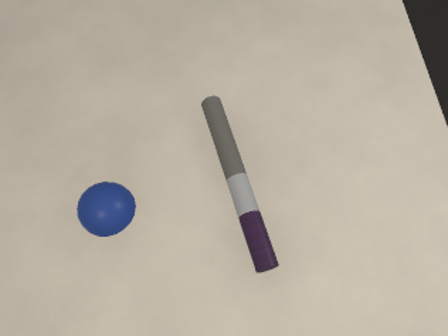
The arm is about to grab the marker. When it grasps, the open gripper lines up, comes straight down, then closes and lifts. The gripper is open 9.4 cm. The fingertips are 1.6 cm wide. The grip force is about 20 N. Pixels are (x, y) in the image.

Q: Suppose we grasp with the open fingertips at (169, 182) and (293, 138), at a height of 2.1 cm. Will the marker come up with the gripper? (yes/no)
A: no
